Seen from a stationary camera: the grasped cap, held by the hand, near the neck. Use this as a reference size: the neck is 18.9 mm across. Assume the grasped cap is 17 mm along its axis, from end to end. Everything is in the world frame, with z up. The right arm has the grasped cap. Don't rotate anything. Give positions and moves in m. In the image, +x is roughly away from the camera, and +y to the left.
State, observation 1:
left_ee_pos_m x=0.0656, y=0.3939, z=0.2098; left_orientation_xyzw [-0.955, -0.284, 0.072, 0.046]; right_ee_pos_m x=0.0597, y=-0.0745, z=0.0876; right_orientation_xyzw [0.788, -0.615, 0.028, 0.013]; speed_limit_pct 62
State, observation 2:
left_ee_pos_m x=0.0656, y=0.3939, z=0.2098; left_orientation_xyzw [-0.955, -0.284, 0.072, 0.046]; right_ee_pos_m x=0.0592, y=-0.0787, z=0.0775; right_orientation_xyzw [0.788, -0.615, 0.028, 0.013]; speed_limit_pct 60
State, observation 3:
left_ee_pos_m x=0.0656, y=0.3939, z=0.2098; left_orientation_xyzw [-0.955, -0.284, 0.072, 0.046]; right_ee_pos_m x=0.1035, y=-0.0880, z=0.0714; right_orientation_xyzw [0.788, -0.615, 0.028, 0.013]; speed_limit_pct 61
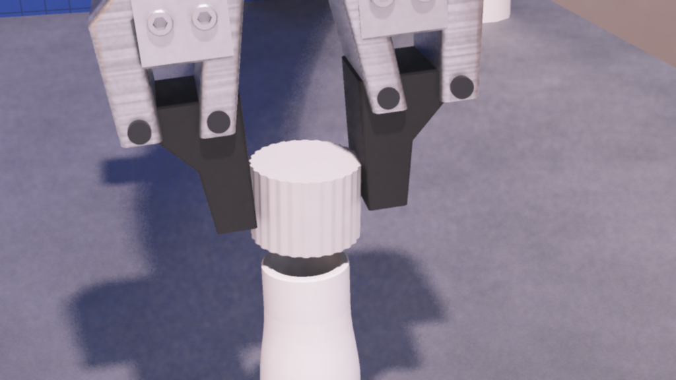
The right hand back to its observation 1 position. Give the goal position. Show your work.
Now at x=0.1035, y=-0.0880, z=0.0714
Move by x=-0.0438, y=0.0135, z=0.0162
x: 0.1035 - 0.0438 = 0.0597
y: -0.0880 + 0.0135 = -0.0745
z: 0.0714 + 0.0162 = 0.0876
So: x=0.0597, y=-0.0745, z=0.0876
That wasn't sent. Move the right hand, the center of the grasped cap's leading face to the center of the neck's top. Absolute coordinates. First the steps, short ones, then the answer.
Now at x=0.1035, y=-0.0880, z=0.0714
Move by x=-0.0031, y=0.0000, z=-0.0053
x: 0.1035 - 0.0031 = 0.1004
y: -0.0880 + 0.0000 = -0.0880
z: 0.0714 - 0.0053 = 0.0661
So: x=0.1004, y=-0.0880, z=0.0661
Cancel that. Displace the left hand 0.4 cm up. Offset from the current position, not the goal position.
x=0.0000, y=0.0000, z=0.0040
